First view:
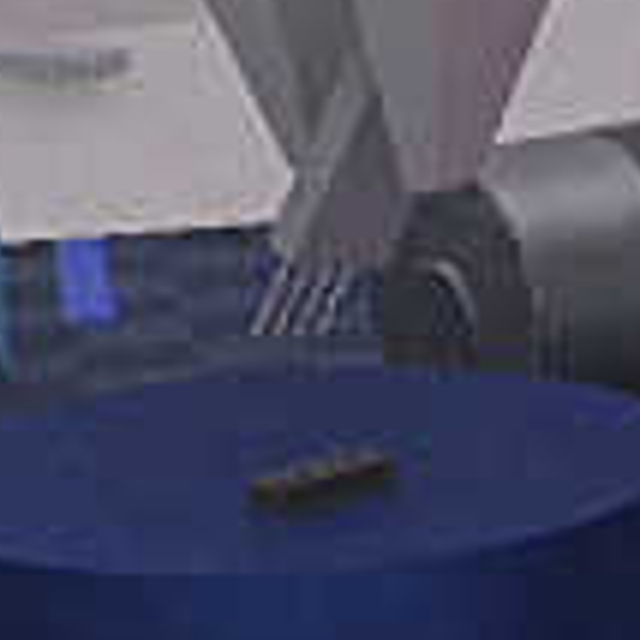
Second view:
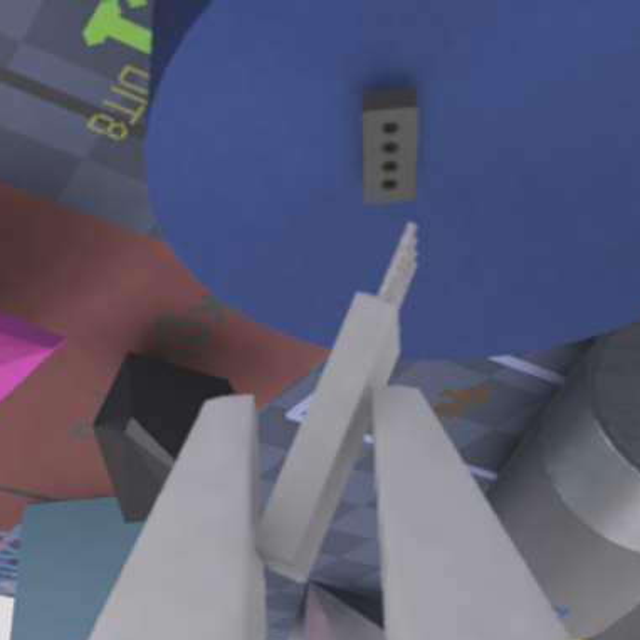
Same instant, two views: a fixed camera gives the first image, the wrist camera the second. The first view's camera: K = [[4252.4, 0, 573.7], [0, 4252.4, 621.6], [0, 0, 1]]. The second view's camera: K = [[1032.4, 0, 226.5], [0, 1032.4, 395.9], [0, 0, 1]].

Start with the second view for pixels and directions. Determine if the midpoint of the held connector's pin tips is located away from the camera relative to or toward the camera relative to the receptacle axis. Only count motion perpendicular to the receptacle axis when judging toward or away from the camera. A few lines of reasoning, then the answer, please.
The second view: leading end at [411, 245], receptacle at [389, 158]
The first view: leading end at [289, 335], receptacle at [319, 468]
Let g be the gap along the axis, d the offset away from the second view's camera, and s the offset to the right in the second view
s ≈ 1.2 mm
In the second view it looks 7.7 mm out along the axis: 0.73 g + 0.68 d - 0.01 s = 7.7
In the first view it looks 11.3 mm out along the axis: 0.97 g + 0.19 d + 0.17 s = 11.3
Solving: g = 11.7 mm, d = -1.2 mm
Answer: Toward
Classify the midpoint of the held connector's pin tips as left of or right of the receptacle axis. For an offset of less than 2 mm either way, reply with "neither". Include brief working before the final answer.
Leading end at [411, 245], receptacle at [389, 158]
Gap along the axis ≈ 11.7 mm
Pushed straight in, it lands at [401, 146]
Its miss has a component of 12.4 px right
Scale that way ≈ 10.76 px/mm
Offset = 12.4 / 10.76 = 1.2 mm
Answer: neither
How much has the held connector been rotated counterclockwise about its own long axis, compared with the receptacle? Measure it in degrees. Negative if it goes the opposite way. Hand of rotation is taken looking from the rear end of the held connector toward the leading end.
0
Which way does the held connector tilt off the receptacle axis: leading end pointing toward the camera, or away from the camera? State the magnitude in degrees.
Toward, 12°
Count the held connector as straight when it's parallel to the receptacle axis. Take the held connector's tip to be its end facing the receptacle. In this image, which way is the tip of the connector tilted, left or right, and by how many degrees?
Right, 26 degrees
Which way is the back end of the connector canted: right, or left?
It's canted left.
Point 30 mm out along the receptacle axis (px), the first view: [295, 117]
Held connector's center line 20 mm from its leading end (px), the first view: [383, 128]
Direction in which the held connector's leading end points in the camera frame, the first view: [-0.41, 0.82, 0.40]
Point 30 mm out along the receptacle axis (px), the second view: [418, 436]
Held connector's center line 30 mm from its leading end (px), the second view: [281, 560]
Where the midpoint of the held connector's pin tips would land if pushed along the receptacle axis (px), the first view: [298, 470]
